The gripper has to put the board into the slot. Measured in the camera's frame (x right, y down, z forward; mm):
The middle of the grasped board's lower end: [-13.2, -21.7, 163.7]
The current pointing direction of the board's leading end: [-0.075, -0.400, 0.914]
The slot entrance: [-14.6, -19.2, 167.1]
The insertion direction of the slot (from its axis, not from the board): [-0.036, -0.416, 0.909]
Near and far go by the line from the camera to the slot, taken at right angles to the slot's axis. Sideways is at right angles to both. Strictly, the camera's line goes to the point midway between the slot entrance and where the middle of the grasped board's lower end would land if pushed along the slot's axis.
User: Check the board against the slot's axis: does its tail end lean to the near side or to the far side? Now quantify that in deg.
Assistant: 1° to the near side
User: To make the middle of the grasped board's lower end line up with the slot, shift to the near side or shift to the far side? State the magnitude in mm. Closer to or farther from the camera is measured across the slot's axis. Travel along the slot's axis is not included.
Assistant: 3.8 mm to the far side
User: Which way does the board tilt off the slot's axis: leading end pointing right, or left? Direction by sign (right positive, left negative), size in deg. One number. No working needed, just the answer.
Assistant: -2
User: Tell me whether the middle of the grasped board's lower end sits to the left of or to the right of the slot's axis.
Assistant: Right
